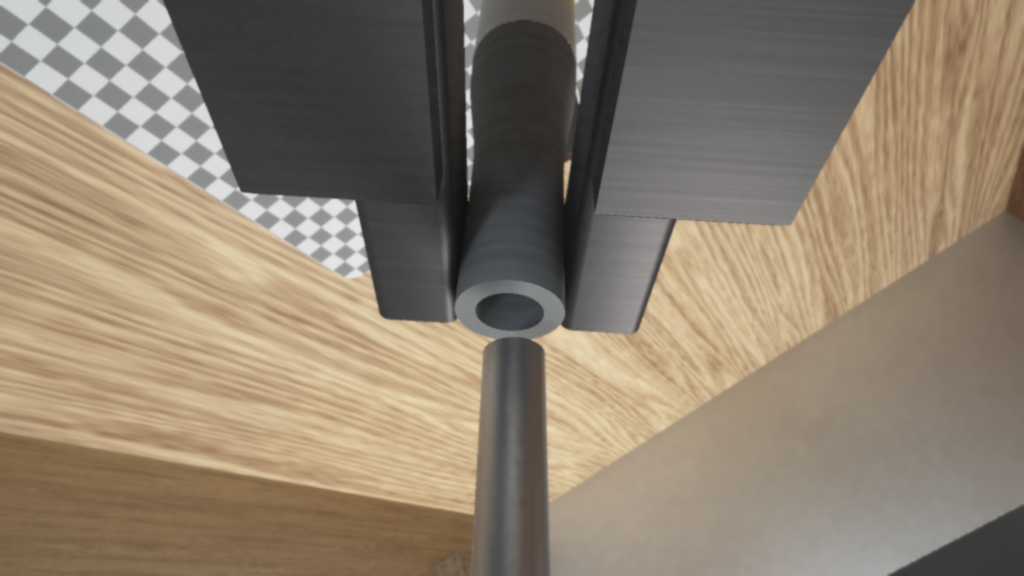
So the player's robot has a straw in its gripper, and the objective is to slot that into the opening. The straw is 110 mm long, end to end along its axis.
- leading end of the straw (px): (514, 354)
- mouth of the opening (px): (509, 312)
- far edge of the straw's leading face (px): (513, 369)
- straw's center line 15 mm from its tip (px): (512, 454)
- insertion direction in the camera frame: [0.05, -0.81, 0.58]
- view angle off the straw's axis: 59°
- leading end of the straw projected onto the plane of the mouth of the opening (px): (516, 305)

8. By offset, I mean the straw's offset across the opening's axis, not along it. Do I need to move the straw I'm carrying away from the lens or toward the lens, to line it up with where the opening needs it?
I need to move it away from the lens.

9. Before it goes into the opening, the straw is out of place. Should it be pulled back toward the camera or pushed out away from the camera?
Pushed out

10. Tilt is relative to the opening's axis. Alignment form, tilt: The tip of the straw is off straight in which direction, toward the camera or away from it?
The tip is off straight by 2° away from the camera.

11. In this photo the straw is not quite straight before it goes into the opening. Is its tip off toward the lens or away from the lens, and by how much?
Away from the lens, 2°

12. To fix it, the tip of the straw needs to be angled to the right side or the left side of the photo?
It needs to be angled to the right side.

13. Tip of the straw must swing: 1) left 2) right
2
